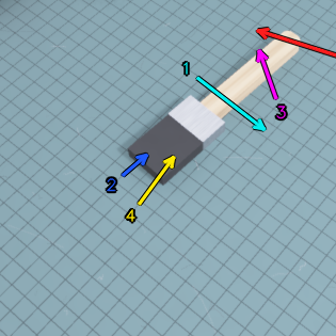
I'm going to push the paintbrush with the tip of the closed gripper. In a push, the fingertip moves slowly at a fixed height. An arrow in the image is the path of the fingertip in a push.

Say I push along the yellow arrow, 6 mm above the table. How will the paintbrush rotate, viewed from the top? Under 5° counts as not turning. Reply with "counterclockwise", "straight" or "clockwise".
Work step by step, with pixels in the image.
The push goes from (139, 203) to (173, 157).
In the image, it goes mostly up.
The center of mass is at (211, 110).
The push's line passes through the center of mass.
Pushing up, through the center of mass, slides it with almost no turn.
Answer: straight
